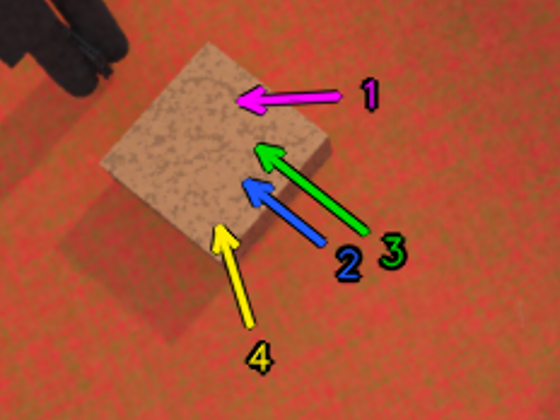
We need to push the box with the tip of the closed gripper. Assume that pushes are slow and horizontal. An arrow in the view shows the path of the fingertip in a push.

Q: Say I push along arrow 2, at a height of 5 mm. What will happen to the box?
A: It slides along with almost no turn.
